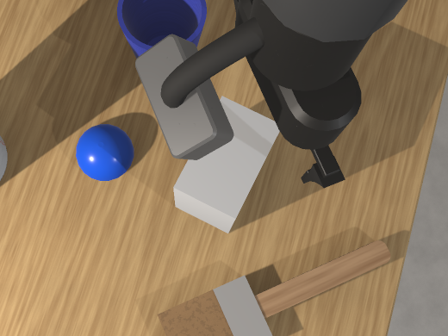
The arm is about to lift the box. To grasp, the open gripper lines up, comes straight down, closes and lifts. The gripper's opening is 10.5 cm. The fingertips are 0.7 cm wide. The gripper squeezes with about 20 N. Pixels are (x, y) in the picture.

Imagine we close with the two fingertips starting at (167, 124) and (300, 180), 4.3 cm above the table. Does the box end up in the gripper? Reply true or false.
true
